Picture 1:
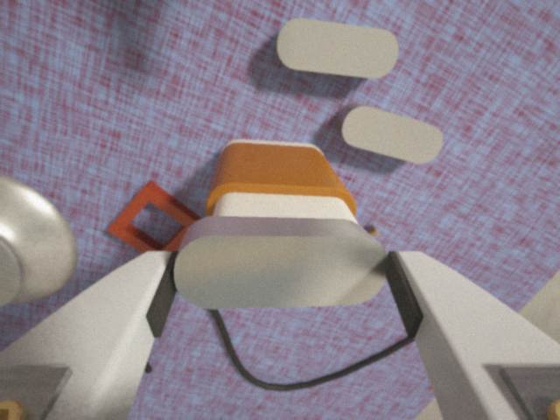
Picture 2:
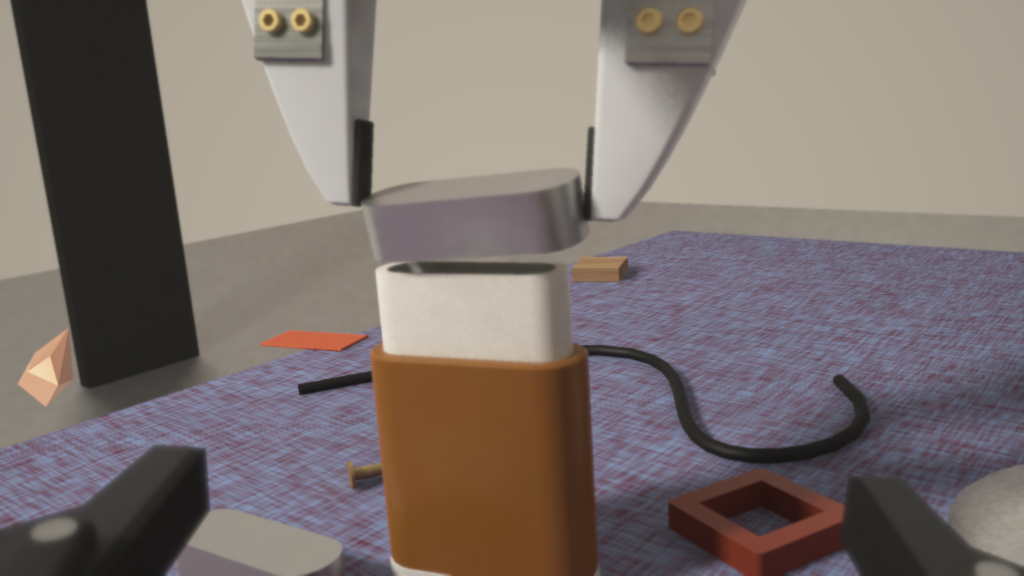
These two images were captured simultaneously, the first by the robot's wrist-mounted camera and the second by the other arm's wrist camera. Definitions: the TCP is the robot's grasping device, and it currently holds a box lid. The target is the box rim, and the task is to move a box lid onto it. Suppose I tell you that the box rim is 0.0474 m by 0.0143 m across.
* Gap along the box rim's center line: 6 mm
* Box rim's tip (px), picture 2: [469, 267]
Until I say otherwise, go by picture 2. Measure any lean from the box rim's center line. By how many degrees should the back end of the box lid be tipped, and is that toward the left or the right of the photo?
7°, toward the right.
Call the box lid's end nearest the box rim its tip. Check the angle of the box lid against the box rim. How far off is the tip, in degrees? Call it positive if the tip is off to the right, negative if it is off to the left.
+7°
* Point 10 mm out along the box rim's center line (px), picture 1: [292, 263]
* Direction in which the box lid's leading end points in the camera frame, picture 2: [0.19, 0.92, 0.33]
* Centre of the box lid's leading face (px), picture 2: [478, 244]
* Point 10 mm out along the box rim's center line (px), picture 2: [466, 225]
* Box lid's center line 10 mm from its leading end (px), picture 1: [284, 265]
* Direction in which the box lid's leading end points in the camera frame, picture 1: [-0.16, -0.31, 0.94]
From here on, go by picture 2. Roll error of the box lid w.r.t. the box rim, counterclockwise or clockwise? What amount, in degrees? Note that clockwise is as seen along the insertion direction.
Clockwise, 1°
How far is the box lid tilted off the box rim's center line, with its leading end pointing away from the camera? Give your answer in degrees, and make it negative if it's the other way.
+6
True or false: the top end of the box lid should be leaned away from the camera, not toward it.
True
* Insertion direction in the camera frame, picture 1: [-0.08, -0.45, 0.89]
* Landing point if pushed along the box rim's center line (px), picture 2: [480, 269]
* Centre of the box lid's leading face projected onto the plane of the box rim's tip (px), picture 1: [277, 238]
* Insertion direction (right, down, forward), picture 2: [0.07, 0.97, 0.22]
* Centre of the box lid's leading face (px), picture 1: [278, 248]
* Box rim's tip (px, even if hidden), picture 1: [288, 243]
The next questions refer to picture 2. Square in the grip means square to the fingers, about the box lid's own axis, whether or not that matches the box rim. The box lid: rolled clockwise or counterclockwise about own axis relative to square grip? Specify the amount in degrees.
Clockwise, 5°
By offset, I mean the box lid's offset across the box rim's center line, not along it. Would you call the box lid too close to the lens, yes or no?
Yes
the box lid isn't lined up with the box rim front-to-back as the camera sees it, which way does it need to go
back, away from the camera
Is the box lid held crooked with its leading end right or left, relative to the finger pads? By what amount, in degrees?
Right, 9°
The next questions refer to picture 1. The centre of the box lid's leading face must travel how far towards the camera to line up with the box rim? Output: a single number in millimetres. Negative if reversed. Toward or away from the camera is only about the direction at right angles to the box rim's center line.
-3
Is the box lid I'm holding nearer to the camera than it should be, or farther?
It's nearer than it should be.
